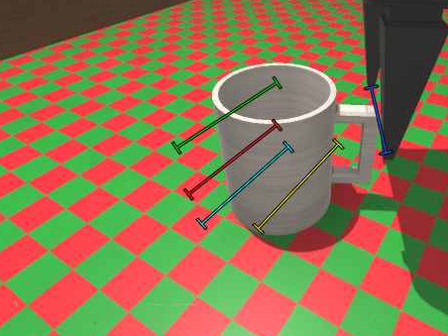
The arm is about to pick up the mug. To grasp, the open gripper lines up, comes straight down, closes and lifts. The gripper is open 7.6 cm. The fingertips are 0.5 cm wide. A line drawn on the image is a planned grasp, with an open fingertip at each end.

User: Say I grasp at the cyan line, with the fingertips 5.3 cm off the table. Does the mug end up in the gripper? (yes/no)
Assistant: yes
